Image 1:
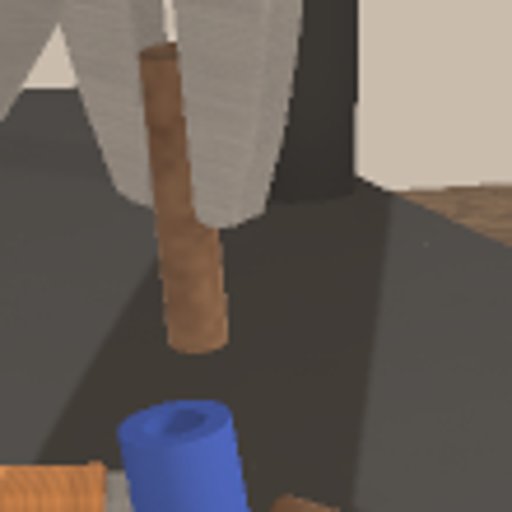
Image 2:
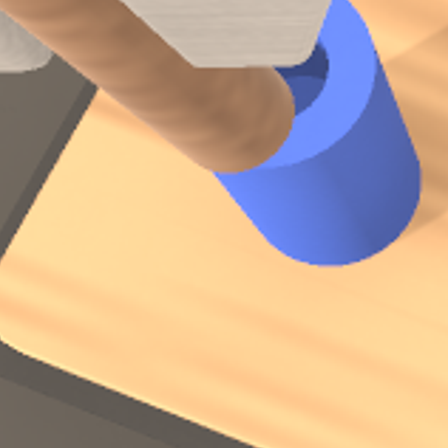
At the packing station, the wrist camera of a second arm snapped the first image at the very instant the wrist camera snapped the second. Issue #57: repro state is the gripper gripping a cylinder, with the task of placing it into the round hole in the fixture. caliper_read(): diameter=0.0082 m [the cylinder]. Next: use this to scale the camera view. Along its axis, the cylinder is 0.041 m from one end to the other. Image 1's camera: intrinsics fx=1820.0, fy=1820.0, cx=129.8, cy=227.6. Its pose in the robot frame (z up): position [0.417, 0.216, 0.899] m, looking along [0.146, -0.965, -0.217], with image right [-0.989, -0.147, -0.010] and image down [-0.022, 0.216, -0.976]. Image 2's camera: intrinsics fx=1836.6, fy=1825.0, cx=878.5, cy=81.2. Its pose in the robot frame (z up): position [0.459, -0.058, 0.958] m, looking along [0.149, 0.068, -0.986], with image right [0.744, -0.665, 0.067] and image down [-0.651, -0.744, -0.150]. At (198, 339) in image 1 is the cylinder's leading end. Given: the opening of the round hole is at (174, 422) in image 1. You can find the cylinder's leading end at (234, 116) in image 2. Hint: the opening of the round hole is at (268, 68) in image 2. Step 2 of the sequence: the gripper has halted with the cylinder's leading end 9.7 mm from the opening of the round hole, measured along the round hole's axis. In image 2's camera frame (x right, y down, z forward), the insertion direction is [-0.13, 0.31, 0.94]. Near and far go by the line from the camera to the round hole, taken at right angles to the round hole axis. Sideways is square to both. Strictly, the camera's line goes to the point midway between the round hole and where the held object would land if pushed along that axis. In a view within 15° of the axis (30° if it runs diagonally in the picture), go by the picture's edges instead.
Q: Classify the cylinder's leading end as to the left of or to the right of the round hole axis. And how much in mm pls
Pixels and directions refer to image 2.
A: Left, 4 mm
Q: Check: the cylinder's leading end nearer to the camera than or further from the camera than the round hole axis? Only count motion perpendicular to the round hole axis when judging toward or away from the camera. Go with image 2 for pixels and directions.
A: Nearer
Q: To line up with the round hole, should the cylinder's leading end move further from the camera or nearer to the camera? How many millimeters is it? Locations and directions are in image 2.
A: Further, 6 mm
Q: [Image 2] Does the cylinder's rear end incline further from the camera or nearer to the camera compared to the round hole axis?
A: Further
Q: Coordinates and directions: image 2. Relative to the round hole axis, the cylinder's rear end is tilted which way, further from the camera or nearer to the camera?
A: Further
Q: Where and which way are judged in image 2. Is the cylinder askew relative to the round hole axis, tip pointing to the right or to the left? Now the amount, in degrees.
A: Right, 6 degrees
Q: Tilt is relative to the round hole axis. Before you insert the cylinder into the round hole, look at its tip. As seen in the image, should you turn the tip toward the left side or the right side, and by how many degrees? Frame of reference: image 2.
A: The left side, 6 degrees
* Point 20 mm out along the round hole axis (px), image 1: (148, 284)
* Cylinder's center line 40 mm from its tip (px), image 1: (170, 59)
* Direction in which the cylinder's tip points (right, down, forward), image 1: [0.10, 0.92, 0.37]
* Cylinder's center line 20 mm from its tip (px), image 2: (120, 12)
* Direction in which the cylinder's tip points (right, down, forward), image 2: [0.00, 0.32, 0.95]
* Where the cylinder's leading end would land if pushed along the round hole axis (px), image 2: (260, 154)
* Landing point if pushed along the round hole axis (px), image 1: (210, 404)
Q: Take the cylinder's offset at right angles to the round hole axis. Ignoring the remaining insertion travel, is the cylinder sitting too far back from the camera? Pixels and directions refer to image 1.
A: Yes.
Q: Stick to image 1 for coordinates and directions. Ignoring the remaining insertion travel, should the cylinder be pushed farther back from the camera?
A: No.
